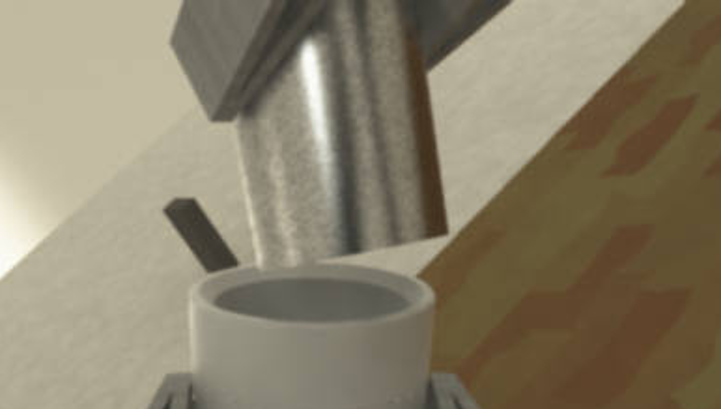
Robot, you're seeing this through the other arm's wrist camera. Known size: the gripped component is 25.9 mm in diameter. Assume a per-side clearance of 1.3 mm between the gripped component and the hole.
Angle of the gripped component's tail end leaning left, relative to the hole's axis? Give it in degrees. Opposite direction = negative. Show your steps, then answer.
Tip at (352,253)
20 mm back along its center line: (327,100)
If it were straight, that would be at (359,94)
The difference has a component of 31.9 px left
At about 7.82 px/mm, that's 31.9 / 7.82 = 4.1 mm
Its tail end leans asin(4.1 / 20) = 12° that way, so its tip points right
Final answer: 12

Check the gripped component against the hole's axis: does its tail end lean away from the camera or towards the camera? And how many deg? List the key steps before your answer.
If it were straight, the gripped component would be seen about 78° from end-on
It's seen about 89° from end-on
Its tail end leans 89 - 78 = 11° away from the camera, so its tip points towards the camera
Final answer: 11° away

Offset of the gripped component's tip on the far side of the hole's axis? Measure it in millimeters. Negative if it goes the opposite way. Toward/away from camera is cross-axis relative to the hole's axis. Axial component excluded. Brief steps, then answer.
Tip at (352,253), hole at (310,288)
Gap along the axis ≈ 6.1 mm
Pushed straight in, it lands at (350,297)
Its miss has a component of 8.0 px towards the camera
Scale that way ≈ 1.85 px/mm
Offset = 8.0 / 1.85 = 4.3 mm
Final answer: -4.3

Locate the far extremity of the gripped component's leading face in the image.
(353,251)

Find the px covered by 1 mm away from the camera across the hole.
1.8

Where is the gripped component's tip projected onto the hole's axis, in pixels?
(311,246)
